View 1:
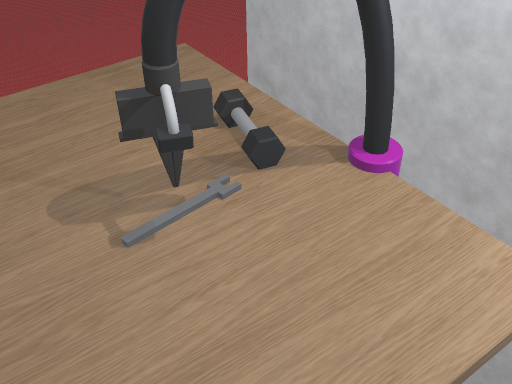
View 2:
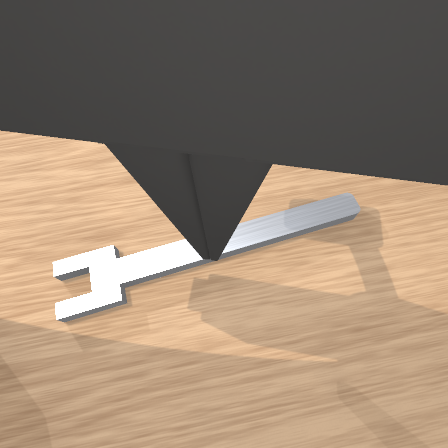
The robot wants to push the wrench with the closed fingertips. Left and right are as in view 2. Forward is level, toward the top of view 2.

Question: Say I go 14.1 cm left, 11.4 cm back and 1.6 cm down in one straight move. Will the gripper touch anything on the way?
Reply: No
